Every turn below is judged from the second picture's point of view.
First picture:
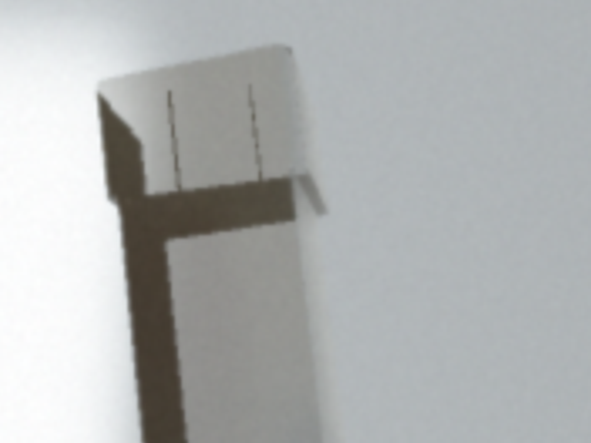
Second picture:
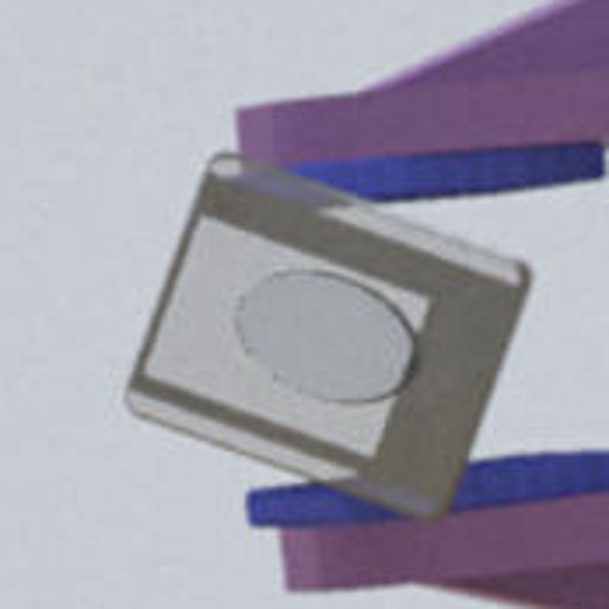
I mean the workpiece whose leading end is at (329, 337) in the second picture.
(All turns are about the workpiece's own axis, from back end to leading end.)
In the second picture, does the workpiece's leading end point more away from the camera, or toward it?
toward

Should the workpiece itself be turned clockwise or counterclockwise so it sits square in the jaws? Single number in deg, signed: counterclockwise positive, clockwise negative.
+26
